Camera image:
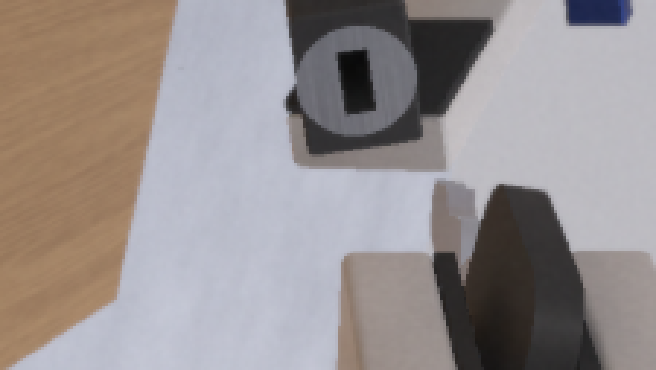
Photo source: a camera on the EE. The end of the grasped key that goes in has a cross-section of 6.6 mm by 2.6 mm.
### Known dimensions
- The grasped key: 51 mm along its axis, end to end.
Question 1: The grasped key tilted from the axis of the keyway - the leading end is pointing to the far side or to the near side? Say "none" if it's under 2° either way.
Far side
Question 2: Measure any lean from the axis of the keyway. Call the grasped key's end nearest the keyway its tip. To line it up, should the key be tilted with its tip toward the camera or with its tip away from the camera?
Tilt it 4.8° with its tip toward the camera.
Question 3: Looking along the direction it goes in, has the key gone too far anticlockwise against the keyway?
No
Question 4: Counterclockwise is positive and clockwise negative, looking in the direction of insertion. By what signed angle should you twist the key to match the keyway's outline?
+20.1°
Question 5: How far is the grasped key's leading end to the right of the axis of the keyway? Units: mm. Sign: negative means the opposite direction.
6.4
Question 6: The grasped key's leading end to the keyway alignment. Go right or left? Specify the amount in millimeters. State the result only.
6.4 mm left
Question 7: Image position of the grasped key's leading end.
(447, 190)
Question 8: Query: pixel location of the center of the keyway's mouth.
(356, 81)
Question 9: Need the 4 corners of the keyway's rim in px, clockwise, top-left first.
(336, 52), (367, 47), (376, 109), (345, 114)
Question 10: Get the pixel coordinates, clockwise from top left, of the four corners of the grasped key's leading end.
(436, 178), (463, 182), (458, 201), (431, 197)
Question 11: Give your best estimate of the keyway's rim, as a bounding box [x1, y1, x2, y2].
[336, 47, 376, 114]
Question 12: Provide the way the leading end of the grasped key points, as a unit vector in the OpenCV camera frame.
[0.01, -0.42, 0.91]
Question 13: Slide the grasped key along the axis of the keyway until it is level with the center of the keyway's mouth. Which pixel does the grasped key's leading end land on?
(419, 79)
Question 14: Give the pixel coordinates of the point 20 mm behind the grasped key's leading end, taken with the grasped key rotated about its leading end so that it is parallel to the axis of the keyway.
(474, 297)
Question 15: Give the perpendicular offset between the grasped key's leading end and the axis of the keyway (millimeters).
6.6
